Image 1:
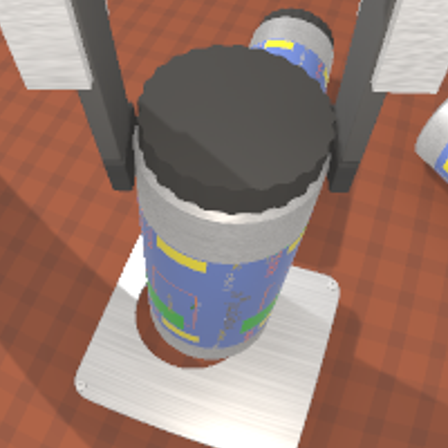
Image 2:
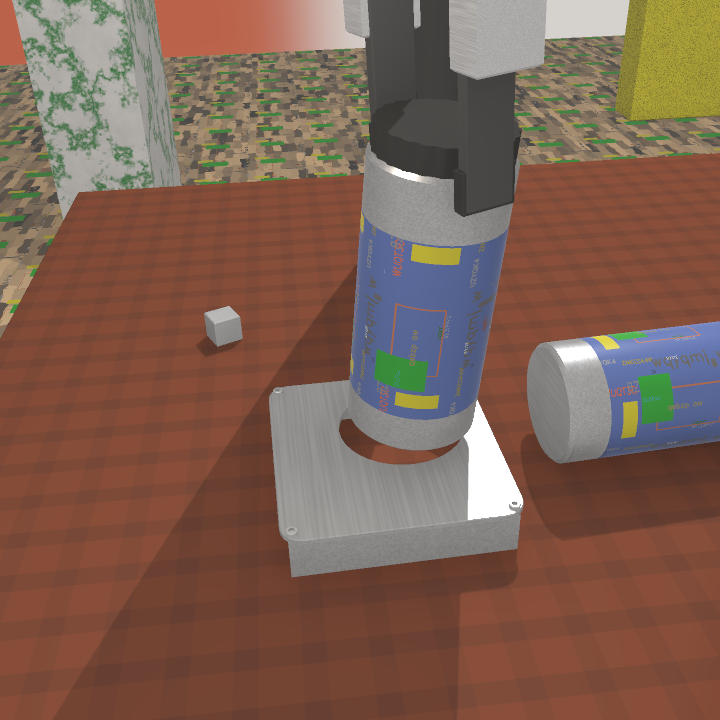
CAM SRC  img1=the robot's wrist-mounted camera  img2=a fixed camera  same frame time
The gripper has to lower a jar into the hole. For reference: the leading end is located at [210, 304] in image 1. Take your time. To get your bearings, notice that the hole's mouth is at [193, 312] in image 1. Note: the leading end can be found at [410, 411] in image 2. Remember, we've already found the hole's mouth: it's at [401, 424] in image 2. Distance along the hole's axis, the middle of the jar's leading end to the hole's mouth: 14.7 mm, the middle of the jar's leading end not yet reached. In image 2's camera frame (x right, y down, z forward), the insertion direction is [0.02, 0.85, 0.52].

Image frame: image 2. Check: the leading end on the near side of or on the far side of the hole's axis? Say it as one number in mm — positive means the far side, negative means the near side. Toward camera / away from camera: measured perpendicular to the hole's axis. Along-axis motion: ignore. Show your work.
Image 2: leading end at [410, 411], hole at [401, 424]
Image 1: leading end at [210, 304], hole at [193, 312]
Let g be the gap along the axis, d the offset away from image 2's camera, and s the offset to the right in image 2
s ≈ 4.7 mm
In image 2 it looks 6.6 mm out along the axis: 0.8 g + 0.6 d = 6.6
In image 1 it looks 9.5 mm across the axis (right is positive): -0.75 d + 0.66 s = 9.5
Solving: g = 14.6 mm, d = -8.5 mm
Answer: -8.5
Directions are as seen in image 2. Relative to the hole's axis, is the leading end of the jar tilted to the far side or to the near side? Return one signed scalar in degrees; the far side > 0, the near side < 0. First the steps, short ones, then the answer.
Leading end at [410, 411]
50 mm back along its center line: [420, 328]
If it were straight, that would be at [410, 325]
The difference has a component of 2.4 px to the near side
At about 1.06 px/mm, that's 2.4 / 1.06 = 2.3 mm
Its back end leans asin(2.3 / 50) = 3° that way, so its leading end points to the far side
Answer: 3
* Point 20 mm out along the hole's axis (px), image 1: [190, 300]
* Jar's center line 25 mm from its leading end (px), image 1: [212, 284]
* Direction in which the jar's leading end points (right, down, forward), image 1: [-0.11, 0.66, 0.75]
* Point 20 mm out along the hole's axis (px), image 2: [401, 393]
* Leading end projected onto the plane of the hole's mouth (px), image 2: [410, 434]
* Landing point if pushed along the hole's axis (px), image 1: [210, 312]
